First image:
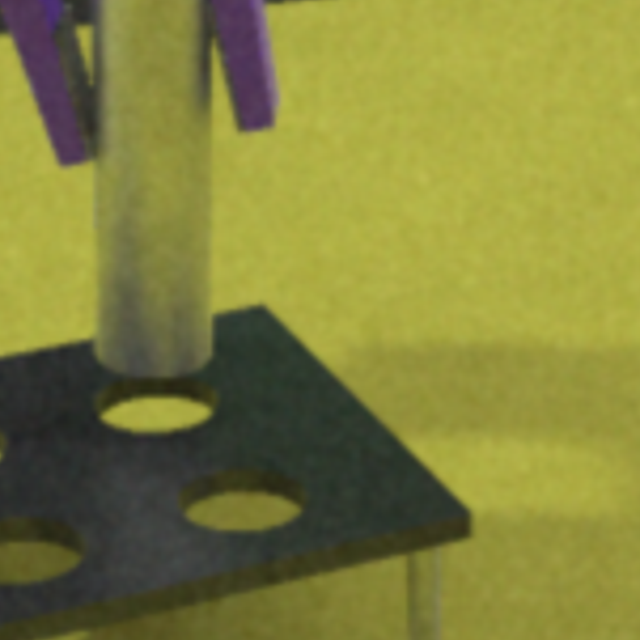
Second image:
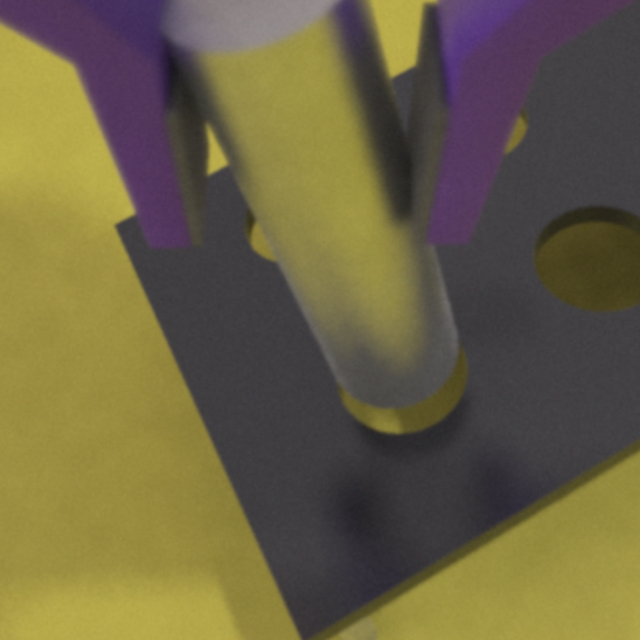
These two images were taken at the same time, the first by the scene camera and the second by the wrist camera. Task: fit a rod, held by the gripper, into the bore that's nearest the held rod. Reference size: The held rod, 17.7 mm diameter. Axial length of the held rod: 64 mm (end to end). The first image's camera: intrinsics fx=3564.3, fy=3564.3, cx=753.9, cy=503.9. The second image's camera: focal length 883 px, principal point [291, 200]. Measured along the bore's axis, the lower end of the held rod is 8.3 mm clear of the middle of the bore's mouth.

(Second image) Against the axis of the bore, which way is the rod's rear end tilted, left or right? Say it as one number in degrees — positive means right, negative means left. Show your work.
Leading end at [393, 348]
50 mm back along its center line: [297, 95]
If it were straight, that would be at [316, 91]
The difference has a component of 18.9 px left
At about 10.6 px/mm, that's 18.9 / 10.6 = 1.8 mm
Its rear end leans asin(1.8 / 50) = 2° that way, so its leading end points right
So: -2
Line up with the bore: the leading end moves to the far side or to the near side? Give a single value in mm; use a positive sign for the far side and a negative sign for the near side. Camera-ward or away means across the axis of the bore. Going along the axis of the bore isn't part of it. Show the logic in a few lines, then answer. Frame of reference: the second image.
The second image: leading end at [393, 348], bore at [400, 370]
The first image: leading end at [154, 351], bore at [156, 402]
Let g be the gap along the axis, d the offset away from the second image's camera, and s the offset to the right in the second image
s ≈ -0.1 mm
In the second image it looks 3.1 mm out along the axis: 0.47 g + 0.88 d = 3.1
In the first image it looks 7.8 mm out along the axis: 0.89 g - 0.46 d - 0.04 s = 7.8
Solving: g = 8.3 mm, d = -0.9 mm
So: 0.9
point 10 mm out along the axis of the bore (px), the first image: [153, 344]
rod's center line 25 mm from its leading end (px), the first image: [153, 204]
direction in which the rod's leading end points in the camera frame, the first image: [-0.08, 0.87, 0.48]
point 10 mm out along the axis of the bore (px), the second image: [390, 336]
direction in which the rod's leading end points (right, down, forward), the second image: [0.27, 0.60, 0.75]
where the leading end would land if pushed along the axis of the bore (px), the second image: [401, 376]
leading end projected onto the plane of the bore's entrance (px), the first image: [156, 399]
